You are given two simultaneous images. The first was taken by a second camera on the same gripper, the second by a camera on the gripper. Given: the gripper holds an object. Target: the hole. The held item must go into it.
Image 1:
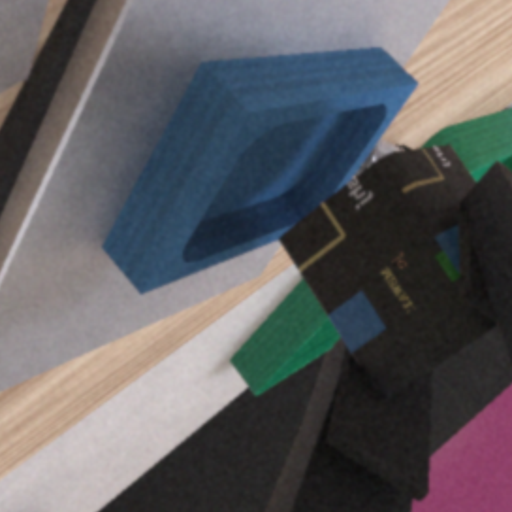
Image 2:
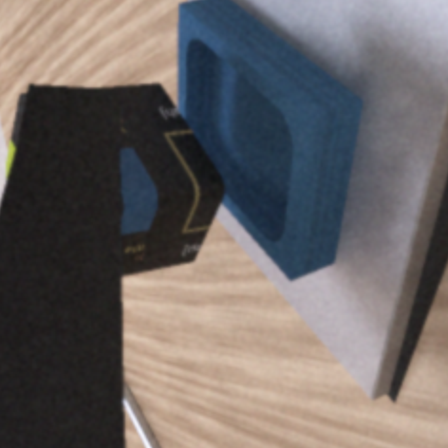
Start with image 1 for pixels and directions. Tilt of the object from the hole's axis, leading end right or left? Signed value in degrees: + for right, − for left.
10
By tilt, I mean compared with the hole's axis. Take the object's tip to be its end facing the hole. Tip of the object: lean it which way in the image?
Left
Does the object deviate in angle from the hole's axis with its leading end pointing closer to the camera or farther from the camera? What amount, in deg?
7° closer
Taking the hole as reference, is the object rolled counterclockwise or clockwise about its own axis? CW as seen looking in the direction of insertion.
clockwise
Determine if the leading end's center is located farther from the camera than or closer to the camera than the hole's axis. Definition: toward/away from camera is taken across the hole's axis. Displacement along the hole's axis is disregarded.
closer
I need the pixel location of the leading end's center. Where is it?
(371, 189)
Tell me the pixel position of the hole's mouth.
(292, 179)
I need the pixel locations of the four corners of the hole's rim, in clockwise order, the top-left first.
(256, 129), (398, 100), (318, 215), (169, 272)
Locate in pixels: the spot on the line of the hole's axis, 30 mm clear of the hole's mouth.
(406, 300)
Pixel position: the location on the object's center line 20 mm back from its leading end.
(434, 284)
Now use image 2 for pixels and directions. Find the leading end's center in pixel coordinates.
(173, 171)
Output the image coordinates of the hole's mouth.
(232, 138)
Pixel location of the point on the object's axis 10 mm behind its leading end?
(131, 177)
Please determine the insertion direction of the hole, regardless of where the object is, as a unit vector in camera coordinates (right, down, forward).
[0.89, -0.28, 0.36]
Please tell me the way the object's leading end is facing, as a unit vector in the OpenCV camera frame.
[0.87, -0.11, 0.47]
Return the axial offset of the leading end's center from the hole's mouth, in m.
0.0116
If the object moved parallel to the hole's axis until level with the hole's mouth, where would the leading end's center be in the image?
(220, 156)
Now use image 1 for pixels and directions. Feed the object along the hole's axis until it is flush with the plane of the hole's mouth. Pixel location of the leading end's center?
(327, 144)
